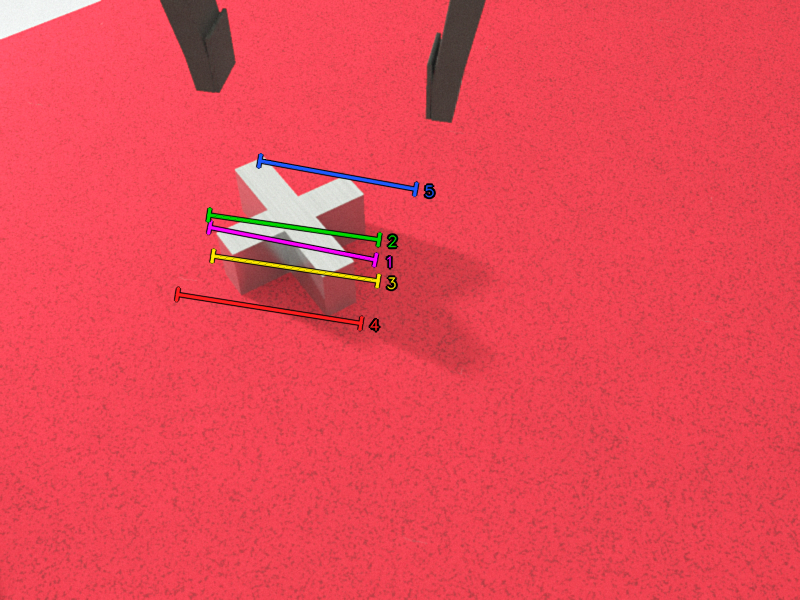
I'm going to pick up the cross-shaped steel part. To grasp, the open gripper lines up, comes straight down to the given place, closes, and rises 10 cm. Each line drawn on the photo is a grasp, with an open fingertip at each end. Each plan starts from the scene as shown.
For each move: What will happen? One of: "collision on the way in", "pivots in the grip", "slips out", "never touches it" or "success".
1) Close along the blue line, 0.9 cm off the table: never touches it
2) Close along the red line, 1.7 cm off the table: never touches it
